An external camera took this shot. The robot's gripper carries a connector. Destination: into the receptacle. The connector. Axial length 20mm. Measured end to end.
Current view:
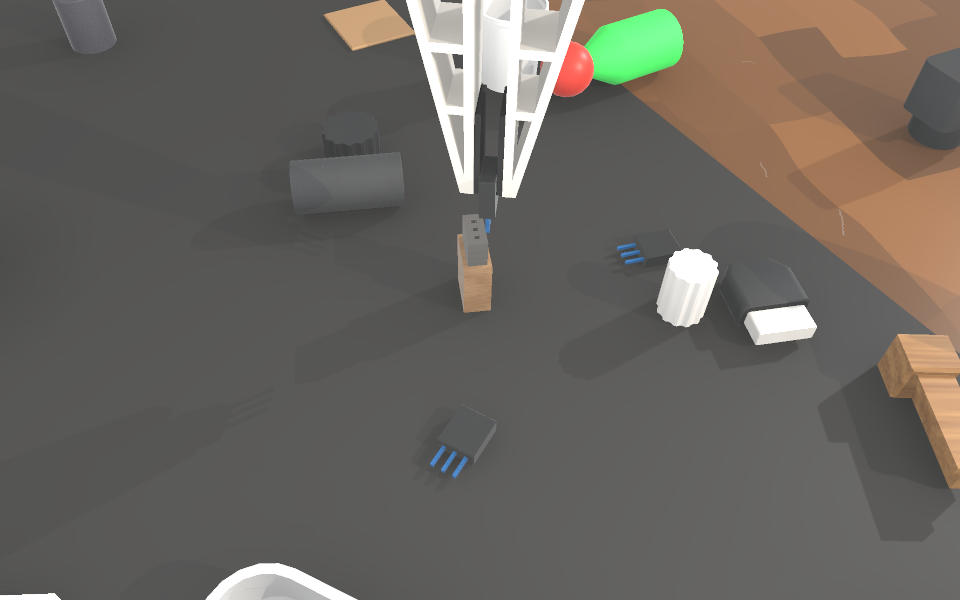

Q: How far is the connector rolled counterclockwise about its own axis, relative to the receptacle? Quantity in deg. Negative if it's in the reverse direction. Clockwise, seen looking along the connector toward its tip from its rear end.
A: -15
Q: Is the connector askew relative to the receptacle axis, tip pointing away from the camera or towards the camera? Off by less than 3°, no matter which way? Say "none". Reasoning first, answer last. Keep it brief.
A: Tip at (489, 223)
20 mm back along its center line: (489, 169)
If it were straight, that would be at (491, 168)
The difference has a component of 0.6 px towards the camera
At about 2.35 px/mm, that's 0.6 / 2.35 = 0.3 mm
Its rear end leans asin(0.3 / 20) = 1° that way, so its tip points away from the camera
=> none
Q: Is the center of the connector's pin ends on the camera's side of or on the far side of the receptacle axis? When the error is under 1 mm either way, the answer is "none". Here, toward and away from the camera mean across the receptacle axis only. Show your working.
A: Tip at (489, 223), receptacle at (475, 228)
Gap along the axis ≈ 6.9 mm
Pushed straight in, it lands at (488, 240)
Its miss has a component of 10.9 px towards the camera
Scale that way ≈ 2.32 px/mm
Offset = 10.9 / 2.32 = 4.7 mm
=> Camera's side
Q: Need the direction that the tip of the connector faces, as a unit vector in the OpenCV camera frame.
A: [0.01, 0.65, 0.76]
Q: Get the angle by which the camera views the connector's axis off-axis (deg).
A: 46°
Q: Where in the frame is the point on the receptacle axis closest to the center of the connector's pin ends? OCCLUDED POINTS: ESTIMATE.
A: (475, 211)
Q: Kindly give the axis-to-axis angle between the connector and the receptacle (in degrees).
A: 2°
